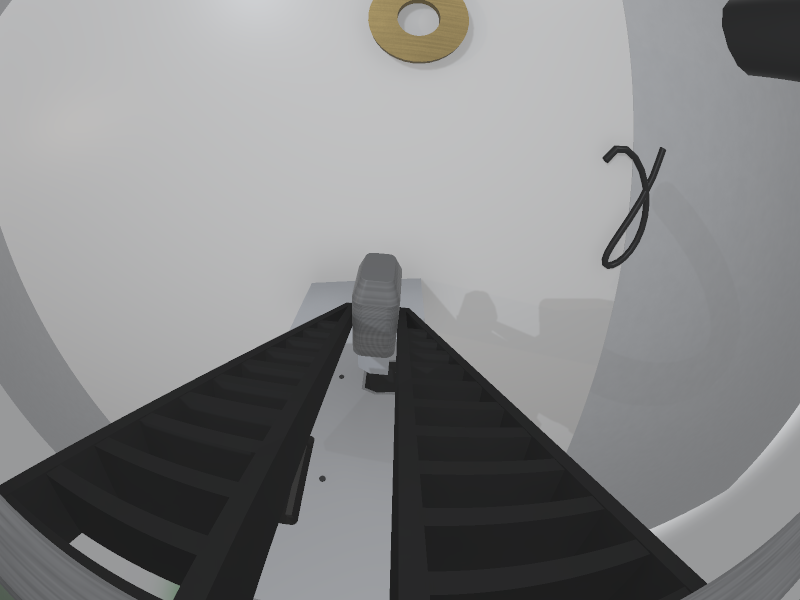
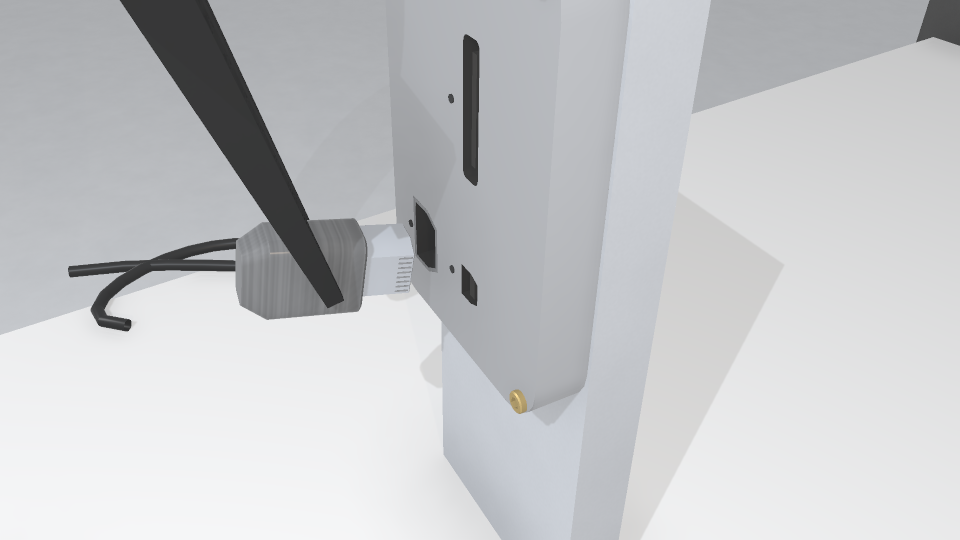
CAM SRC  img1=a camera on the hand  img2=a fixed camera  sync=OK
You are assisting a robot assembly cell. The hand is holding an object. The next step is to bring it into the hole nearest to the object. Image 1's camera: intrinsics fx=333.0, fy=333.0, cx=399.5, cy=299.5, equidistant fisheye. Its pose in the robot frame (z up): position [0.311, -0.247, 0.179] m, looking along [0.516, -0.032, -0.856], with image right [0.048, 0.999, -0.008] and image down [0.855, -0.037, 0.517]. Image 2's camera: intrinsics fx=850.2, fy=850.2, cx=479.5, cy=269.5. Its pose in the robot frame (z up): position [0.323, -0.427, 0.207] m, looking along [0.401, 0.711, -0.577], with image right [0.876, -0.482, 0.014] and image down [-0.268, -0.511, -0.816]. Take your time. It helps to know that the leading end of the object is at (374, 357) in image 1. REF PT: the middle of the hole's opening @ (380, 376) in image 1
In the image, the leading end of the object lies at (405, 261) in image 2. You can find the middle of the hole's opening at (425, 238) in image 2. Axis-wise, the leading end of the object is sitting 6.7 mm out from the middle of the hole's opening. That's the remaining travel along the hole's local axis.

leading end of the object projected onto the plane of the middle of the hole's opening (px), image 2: (429, 255)
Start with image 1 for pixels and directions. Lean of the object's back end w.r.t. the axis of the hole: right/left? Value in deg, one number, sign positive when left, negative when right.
-6
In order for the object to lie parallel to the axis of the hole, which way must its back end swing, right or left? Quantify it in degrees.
6 degrees left
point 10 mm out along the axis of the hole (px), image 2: (390, 248)
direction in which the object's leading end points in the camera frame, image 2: [0.92, -0.07, 0.39]
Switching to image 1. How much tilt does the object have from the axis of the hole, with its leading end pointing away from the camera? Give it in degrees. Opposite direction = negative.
10
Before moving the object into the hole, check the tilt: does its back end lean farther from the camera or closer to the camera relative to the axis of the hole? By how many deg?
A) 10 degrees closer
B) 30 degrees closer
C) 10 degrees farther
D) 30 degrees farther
A
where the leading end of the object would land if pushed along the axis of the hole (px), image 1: (376, 369)
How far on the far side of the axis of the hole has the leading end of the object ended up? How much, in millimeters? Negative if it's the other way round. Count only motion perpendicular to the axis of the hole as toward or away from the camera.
4.2
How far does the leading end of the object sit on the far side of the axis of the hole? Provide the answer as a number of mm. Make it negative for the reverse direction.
4.2
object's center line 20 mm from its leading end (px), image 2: (328, 267)
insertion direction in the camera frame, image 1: [0.05, 0.86, 0.52]
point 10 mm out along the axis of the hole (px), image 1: (378, 357)
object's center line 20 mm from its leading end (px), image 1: (376, 319)
